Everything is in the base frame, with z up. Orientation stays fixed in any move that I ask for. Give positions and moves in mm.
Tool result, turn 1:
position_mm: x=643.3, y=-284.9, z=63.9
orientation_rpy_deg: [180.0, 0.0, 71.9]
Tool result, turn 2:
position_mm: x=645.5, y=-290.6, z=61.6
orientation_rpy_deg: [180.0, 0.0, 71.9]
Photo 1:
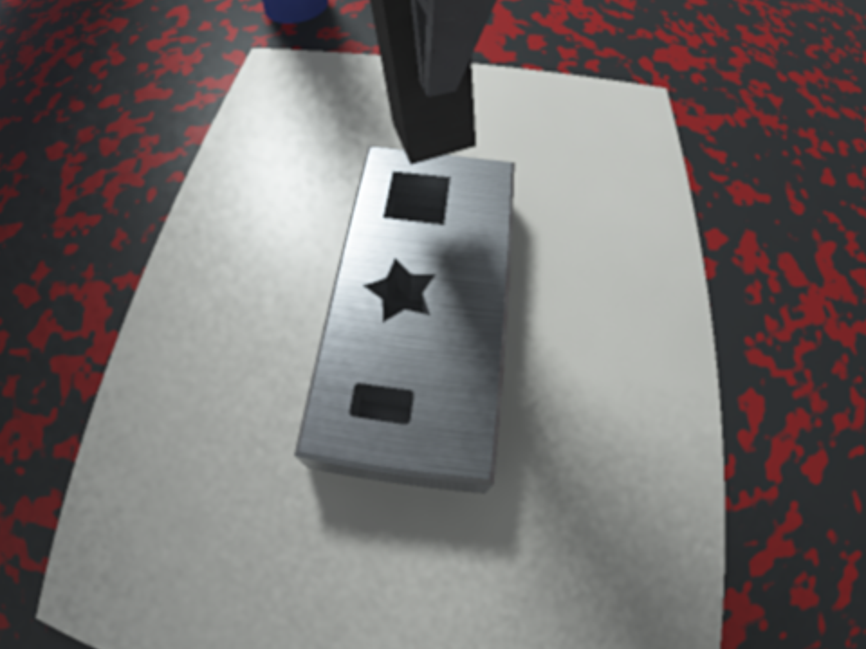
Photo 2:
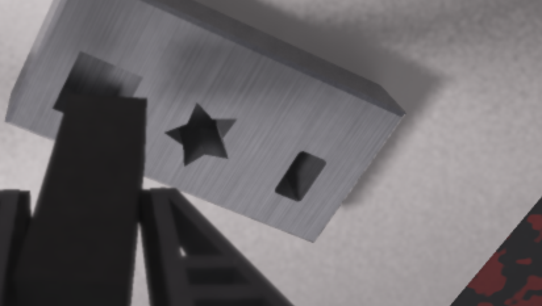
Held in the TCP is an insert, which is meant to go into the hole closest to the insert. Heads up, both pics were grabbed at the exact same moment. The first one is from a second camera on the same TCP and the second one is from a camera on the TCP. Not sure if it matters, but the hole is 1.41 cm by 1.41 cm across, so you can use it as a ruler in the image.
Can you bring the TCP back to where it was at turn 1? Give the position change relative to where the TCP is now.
x=-2.2, y=5.7, z=2.3
